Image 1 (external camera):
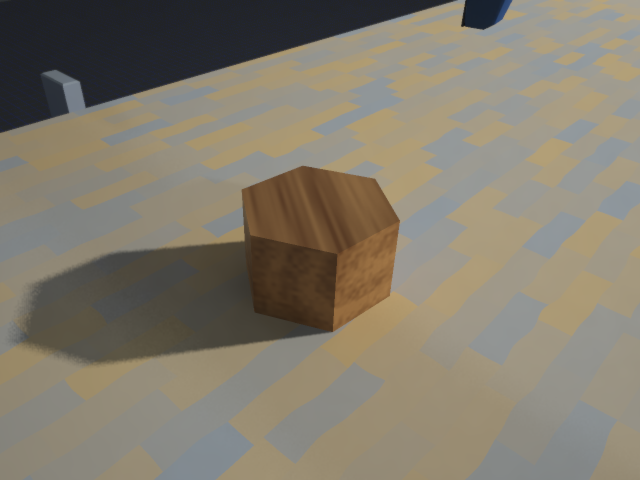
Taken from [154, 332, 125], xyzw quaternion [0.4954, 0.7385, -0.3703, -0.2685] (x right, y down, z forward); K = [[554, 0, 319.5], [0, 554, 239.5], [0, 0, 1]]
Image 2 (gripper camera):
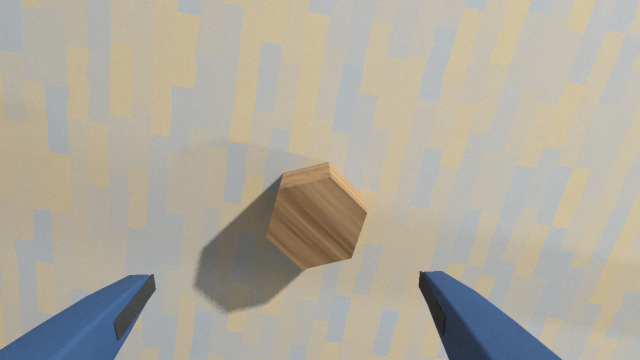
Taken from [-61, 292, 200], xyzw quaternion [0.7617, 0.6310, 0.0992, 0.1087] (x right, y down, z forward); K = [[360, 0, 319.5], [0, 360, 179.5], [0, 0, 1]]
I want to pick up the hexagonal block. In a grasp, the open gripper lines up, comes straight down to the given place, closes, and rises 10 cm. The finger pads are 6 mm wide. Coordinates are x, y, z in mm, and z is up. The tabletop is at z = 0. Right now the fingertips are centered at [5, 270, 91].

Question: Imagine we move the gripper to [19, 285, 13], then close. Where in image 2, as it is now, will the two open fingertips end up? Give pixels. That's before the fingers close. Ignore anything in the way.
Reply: [247, 220] and [409, 219]

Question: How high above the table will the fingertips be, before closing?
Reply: 13 mm

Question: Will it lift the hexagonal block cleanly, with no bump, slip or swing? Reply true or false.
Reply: true

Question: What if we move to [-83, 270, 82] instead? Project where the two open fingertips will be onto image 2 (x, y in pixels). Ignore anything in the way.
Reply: [73, 11] and [380, 10]

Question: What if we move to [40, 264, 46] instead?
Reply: [205, 294] and [389, 292]
